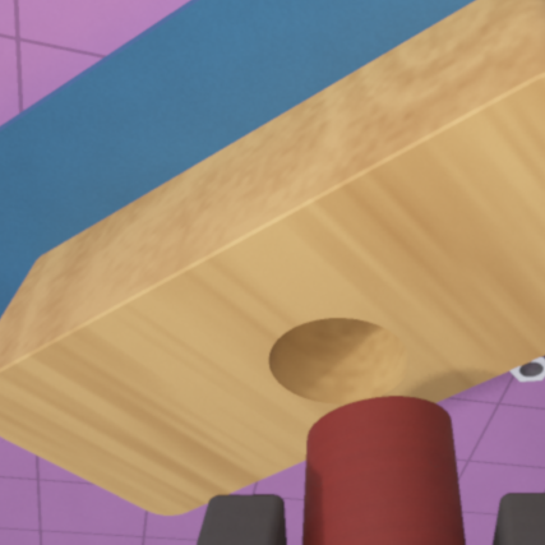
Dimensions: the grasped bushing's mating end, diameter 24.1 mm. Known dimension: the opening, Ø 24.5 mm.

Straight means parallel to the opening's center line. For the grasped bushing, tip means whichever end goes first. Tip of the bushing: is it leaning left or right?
Left.
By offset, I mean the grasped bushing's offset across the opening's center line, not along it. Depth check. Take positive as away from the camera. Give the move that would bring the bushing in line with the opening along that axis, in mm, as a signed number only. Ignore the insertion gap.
-3.3
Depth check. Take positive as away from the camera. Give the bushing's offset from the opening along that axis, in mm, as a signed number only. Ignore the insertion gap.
+3.3
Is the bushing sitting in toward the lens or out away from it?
out
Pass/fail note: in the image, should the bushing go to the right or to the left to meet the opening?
To the left
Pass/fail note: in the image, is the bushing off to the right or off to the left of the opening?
Off to the right
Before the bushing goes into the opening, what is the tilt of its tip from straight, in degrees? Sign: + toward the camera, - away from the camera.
+5°
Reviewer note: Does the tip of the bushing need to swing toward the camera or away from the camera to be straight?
The tip needs to swing 5° away from the camera.
